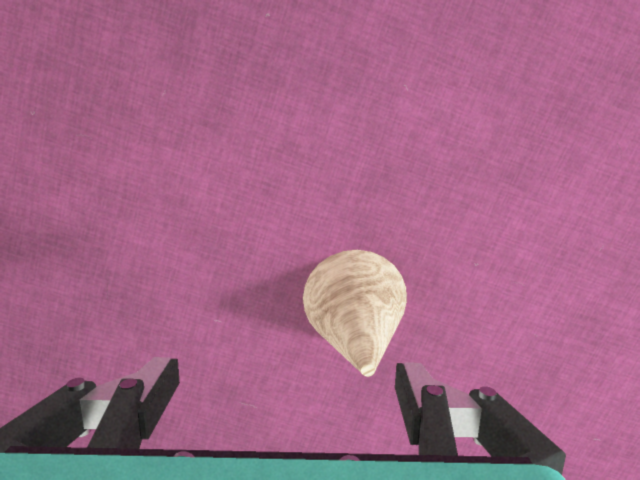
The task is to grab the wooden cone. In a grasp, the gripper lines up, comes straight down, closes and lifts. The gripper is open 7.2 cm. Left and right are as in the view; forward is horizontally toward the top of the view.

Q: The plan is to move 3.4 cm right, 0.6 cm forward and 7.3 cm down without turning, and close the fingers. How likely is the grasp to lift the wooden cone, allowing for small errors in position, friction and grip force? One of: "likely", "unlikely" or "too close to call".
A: unlikely

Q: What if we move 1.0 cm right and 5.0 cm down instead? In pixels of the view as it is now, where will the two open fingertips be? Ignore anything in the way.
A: (238, 307) and (398, 311)

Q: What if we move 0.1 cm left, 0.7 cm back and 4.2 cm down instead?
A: (210, 330) and (376, 333)

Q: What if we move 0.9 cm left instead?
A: (153, 370) and (369, 375)

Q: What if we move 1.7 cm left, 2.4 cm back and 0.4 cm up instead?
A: (130, 439) and (343, 443)

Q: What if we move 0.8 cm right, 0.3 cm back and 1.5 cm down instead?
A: (215, 354) and (410, 358)

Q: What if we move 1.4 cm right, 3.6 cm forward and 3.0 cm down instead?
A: (233, 240) and (423, 245)

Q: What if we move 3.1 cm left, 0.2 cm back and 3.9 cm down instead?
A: (138, 323) and (307, 326)

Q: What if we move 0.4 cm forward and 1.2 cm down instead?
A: (189, 341) and (390, 346)
